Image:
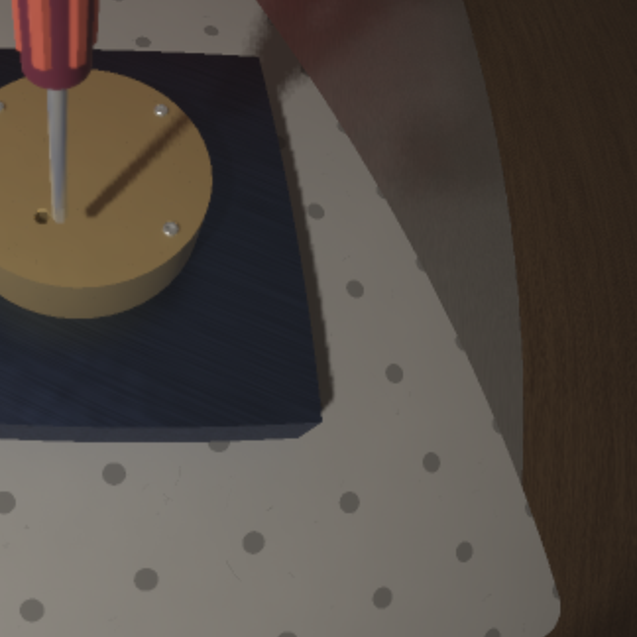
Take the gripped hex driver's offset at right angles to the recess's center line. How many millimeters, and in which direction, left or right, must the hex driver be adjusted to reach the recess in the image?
5.9 mm, left

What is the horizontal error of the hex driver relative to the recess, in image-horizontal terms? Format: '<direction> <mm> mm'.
right 5.9 mm

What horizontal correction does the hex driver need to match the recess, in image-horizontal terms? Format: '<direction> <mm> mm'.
left 5.9 mm

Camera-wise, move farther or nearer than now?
Farther

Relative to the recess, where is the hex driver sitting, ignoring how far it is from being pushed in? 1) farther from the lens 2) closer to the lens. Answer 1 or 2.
2

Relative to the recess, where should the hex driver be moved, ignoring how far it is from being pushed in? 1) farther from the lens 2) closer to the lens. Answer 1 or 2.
1

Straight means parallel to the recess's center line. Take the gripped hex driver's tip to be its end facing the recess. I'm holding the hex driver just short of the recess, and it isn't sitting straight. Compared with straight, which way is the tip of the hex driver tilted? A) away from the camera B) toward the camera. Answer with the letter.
A

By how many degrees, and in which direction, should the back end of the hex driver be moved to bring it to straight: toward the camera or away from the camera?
3.9°, away from the camera

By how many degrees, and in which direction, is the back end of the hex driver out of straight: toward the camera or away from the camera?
3.9°, toward the camera
